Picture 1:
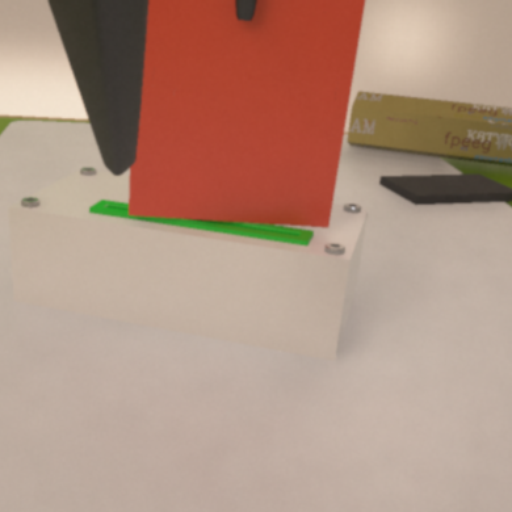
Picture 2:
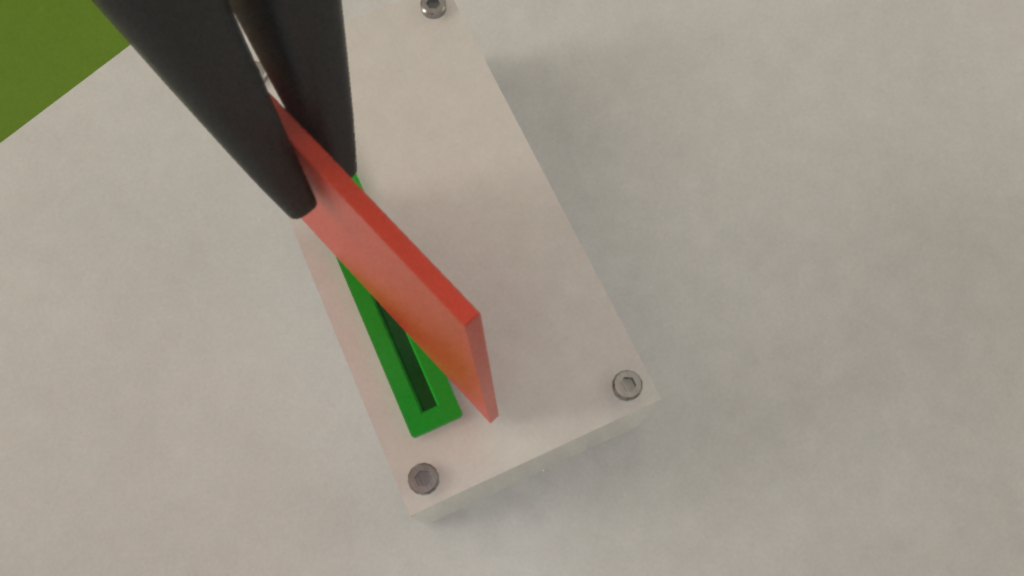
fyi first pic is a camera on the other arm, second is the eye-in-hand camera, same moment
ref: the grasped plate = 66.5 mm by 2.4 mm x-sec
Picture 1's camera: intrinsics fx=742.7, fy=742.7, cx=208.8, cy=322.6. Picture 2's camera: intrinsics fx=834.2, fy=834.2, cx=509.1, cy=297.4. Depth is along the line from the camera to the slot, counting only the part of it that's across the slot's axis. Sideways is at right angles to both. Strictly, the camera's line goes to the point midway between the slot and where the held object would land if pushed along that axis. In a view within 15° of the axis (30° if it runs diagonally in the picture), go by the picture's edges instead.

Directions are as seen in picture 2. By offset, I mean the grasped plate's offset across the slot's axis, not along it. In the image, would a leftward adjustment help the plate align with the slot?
Yes
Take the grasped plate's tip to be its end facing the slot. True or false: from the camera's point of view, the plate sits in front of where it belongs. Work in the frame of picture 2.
True
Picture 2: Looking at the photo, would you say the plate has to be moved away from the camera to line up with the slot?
Yes
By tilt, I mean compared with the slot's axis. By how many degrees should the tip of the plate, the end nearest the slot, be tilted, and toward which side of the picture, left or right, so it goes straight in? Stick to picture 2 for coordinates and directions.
2° to the left
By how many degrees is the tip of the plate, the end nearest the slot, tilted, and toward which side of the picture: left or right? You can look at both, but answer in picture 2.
2° to the right
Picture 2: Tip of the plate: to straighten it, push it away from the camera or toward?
Toward
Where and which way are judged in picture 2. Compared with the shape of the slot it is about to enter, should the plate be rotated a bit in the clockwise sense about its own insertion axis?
Yes
